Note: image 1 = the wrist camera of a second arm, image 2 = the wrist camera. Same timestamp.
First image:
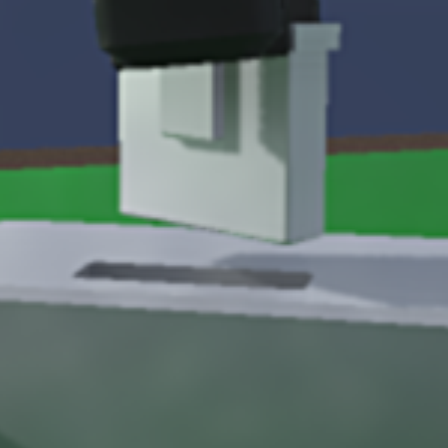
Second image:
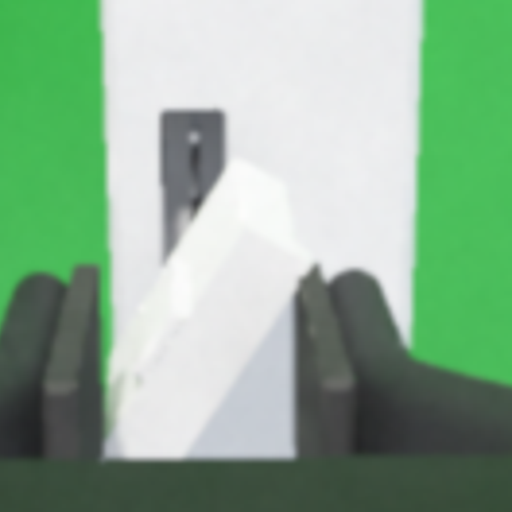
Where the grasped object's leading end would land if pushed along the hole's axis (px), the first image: (217, 275)
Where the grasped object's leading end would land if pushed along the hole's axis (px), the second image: (198, 250)
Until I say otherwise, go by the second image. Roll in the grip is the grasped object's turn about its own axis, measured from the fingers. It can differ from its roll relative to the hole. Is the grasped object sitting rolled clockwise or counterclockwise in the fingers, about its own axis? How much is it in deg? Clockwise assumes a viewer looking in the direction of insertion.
Clockwise, 31.5°
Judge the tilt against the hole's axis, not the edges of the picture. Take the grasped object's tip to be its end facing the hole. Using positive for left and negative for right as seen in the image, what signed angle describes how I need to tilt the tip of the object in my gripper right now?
-2.2°
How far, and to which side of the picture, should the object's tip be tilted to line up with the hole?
2.2° to the right
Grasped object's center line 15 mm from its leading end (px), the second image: (198, 351)
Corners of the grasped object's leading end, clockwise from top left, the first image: (119, 214), (158, 207), (325, 237), (287, 246)
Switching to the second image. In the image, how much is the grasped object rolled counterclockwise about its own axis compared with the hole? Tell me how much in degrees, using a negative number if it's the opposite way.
-31.6
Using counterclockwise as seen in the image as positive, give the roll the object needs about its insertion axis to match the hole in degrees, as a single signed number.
31.6
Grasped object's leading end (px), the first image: (217, 225)
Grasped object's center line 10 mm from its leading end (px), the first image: (217, 112)
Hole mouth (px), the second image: (194, 226)
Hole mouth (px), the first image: (192, 275)
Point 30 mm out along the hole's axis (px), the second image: (179, 390)
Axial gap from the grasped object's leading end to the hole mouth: 4.6 mm
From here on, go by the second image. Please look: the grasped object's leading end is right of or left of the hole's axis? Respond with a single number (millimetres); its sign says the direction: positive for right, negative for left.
0.5
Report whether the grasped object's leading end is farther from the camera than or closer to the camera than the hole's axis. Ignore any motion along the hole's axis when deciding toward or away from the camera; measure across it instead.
Farther
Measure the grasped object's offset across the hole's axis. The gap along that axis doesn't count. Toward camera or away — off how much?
2.2 mm away from the camera.
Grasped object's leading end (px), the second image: (196, 271)
